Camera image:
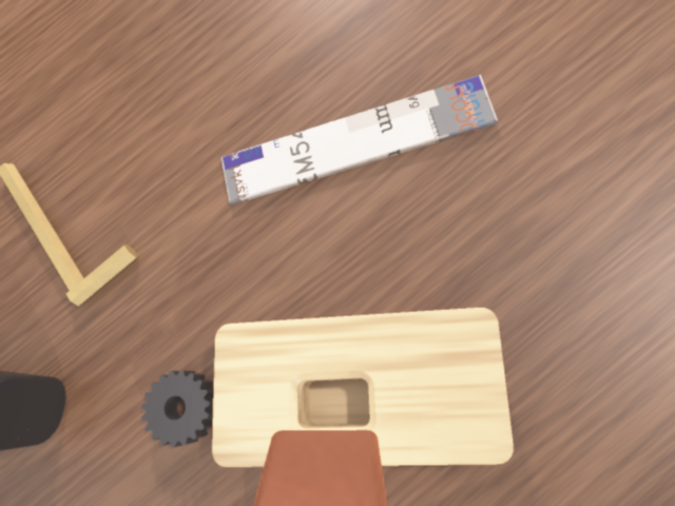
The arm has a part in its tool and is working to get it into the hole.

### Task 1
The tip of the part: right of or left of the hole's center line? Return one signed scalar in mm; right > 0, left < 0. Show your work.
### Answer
Leading end at (324, 460), hole at (331, 403)
Gap along the axis ≈ 45.8 mm
Pushed straight in, it lands at (359, 436)
Its miss has a component of 27.9 px right
Scale that way ≈ 3.38 px/mm
Offset = 27.9 / 3.38 = 8.3 mm
Answer: 8.3

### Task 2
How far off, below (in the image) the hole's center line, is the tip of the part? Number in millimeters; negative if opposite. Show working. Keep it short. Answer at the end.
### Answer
Leading end at (324, 460), hole at (331, 403)
Gap along the axis ≈ 45.8 mm
Pushed straight in, it lands at (359, 436)
Its miss has a component of 33.1 px down in the image
Scale that way ≈ 3.61 px/mm
Offset = 33.1 / 3.61 = 9.2 mm
Answer: 9.2

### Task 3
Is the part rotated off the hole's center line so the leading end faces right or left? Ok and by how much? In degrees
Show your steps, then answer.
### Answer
Leading end at (324, 460)
10 mm back along its center line: (323, 491)
If it were straight, that would be at (312, 468)
The difference has a component of 9.1 px right
At about 5.4 px/mm, that's 9.1 / 5.4 = 1.7 mm
Its tail end leans asin(1.7 / 10) = 10° that way, so its leading end points left
Answer: Left, 10°

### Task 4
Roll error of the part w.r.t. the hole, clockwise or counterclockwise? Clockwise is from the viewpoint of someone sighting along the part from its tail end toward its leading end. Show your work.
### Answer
Across its leading end, its midline runs from (271, 460) to (378, 460)
Matched to the hole, that would run from (271, 464) to (378, 456)
So it's rolled about 4° clockwise
Answer: Clockwise

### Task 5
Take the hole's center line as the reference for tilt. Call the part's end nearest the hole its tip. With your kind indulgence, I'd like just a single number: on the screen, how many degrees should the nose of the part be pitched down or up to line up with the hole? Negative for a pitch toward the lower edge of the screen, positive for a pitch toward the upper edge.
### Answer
-24°

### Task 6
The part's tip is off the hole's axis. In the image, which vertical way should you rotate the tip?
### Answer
Down
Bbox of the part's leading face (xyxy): [270, 429, 378, 491]
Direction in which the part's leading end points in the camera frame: [0.01, -0.16, 0.99]
